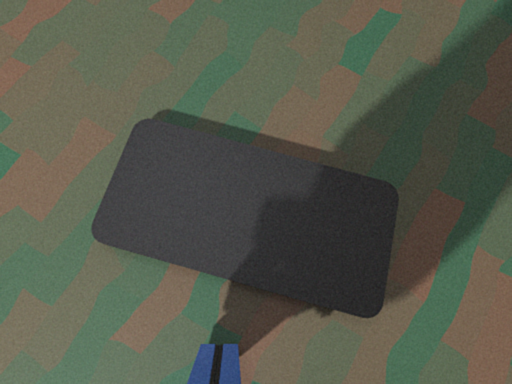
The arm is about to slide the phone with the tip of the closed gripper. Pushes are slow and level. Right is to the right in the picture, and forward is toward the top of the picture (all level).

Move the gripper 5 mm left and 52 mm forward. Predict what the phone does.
It slides, and turns clockwise by about 15° (seen from above).

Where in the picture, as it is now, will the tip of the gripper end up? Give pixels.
[211, 237]

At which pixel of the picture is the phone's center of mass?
[249, 212]

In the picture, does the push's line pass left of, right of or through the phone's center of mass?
Left of it

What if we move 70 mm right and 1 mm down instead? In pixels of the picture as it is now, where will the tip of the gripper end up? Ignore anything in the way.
[372, 352]

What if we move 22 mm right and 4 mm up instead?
[268, 354]
